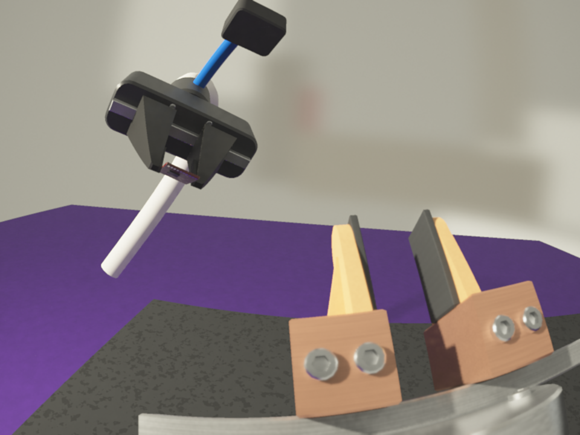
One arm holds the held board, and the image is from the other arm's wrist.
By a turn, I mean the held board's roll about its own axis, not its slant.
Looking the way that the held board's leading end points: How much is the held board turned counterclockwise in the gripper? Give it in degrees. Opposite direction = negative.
3
